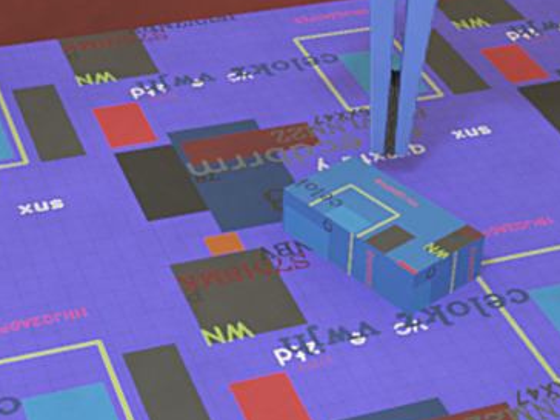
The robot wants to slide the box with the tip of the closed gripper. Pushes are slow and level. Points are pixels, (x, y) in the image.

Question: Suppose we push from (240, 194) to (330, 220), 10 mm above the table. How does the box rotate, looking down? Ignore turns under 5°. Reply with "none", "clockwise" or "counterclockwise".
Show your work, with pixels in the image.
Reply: In the image, it goes mostly right.
The center of mass is at (380, 232).
The push's line passes through the center of mass.
Pushing right, through the center of mass, slides it with almost no turn.
Answer: none
